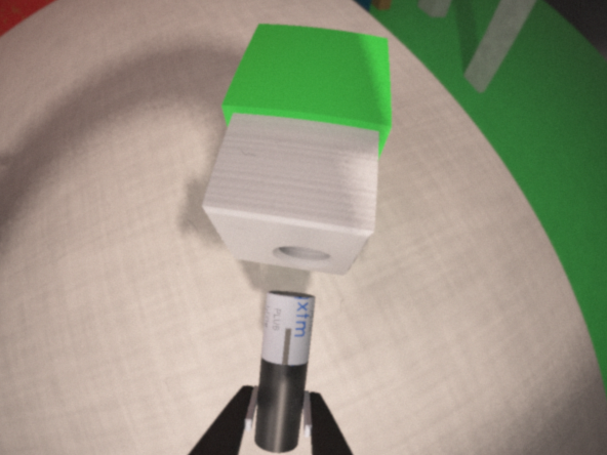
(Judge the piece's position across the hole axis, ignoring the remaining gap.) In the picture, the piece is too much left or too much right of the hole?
Too much left
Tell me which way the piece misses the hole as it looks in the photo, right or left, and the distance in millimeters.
Left, 1.9 millimeters
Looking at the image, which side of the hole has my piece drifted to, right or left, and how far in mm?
Left, 1.9 mm
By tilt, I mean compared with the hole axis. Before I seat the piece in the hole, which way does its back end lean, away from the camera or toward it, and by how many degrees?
Away from the camera, by 15 degrees.
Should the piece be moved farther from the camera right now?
No
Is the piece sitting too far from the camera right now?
Yes
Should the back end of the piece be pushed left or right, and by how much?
Left, 4°
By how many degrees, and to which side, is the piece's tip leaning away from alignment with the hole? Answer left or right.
4 degrees, left
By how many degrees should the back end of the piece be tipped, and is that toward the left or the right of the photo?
4°, toward the left.
